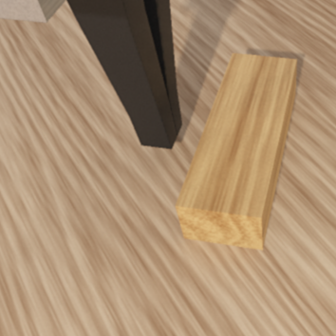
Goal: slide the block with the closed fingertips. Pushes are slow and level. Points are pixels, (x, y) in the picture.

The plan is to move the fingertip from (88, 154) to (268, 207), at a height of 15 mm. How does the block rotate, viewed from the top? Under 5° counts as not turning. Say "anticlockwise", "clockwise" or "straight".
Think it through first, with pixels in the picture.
In the picture, it goes mostly right.
The center of mass is at (245, 140). Projected to the push's height, it's at (245, 131).
The push's line passes below the center of mass.
Pushing right, below the center of mass, turns it counterclockwise.
Answer: anticlockwise
